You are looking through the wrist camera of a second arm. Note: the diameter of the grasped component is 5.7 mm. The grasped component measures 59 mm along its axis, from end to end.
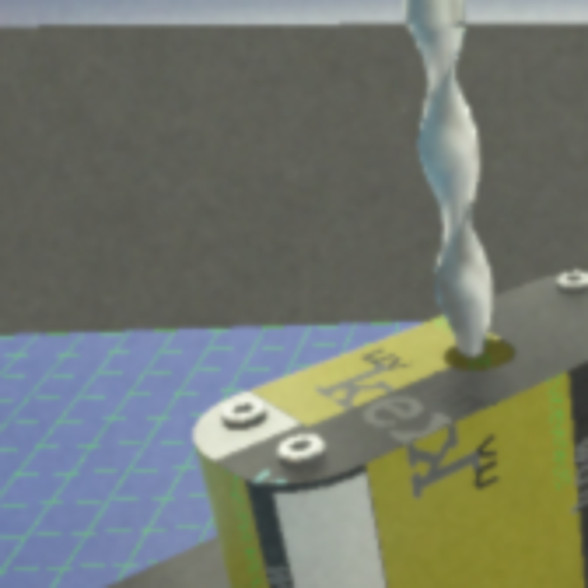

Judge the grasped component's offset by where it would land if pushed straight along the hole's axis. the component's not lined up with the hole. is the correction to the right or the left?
to the right
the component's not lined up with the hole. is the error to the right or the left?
to the left
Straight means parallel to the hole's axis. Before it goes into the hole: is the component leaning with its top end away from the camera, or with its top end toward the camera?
away
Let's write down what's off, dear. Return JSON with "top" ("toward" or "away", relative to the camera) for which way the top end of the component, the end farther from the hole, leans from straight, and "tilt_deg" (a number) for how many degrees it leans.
{"top": "away", "tilt_deg": 5}
